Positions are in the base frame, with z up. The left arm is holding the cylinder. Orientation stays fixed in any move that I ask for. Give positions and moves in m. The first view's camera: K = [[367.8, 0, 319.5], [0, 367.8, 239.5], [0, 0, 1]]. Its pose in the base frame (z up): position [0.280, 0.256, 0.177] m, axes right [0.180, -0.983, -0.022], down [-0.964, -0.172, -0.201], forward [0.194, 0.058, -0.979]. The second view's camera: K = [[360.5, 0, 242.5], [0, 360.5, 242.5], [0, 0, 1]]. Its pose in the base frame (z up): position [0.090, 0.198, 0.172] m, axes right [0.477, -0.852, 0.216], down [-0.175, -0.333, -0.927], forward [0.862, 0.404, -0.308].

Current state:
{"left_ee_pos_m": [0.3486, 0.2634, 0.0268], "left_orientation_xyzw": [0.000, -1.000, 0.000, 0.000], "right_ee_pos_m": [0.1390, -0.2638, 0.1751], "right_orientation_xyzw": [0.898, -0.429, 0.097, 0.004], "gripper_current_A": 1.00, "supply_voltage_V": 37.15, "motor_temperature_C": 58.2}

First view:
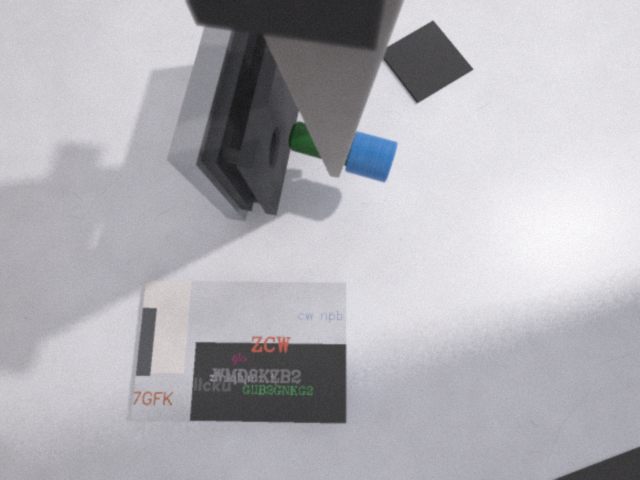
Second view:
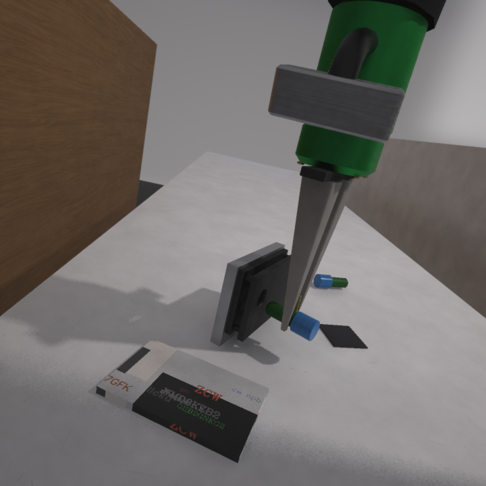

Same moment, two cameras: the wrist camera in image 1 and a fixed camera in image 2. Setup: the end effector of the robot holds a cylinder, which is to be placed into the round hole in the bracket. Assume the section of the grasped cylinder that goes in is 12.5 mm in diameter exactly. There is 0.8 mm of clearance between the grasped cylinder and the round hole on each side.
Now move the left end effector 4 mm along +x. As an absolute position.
[0.3526, 0.2634, 0.0268]
